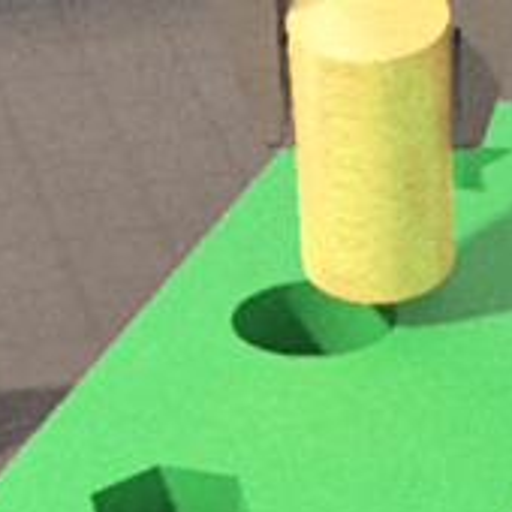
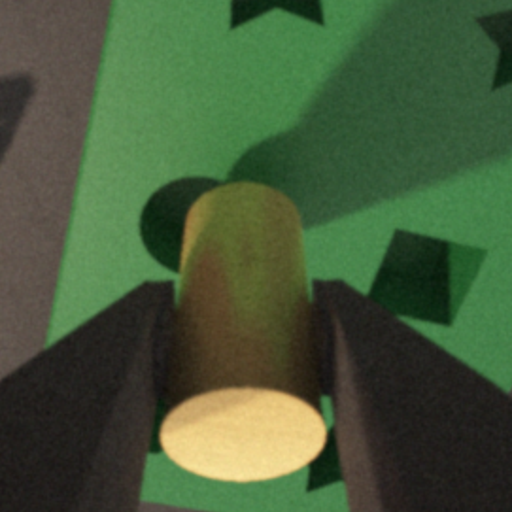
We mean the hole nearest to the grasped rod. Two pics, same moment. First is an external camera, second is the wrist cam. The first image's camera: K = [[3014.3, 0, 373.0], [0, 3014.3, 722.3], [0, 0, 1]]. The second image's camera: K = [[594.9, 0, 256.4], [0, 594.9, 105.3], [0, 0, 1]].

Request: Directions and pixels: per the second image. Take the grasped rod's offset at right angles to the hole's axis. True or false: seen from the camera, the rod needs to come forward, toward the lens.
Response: False
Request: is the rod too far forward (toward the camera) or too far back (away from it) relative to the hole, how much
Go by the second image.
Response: too far forward, 7 mm
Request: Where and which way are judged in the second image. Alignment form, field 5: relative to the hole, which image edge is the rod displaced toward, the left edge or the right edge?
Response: Right edge
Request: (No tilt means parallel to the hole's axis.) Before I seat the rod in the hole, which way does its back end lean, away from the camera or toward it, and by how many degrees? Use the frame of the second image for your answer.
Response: Away from the camera, by 10 degrees.
